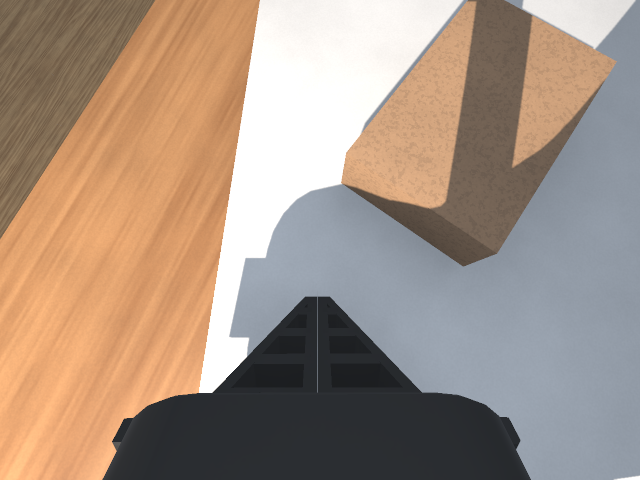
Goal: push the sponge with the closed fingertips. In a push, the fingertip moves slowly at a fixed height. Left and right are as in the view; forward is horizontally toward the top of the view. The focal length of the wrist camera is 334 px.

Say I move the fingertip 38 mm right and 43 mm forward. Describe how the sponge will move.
It slides along with almost no turn.
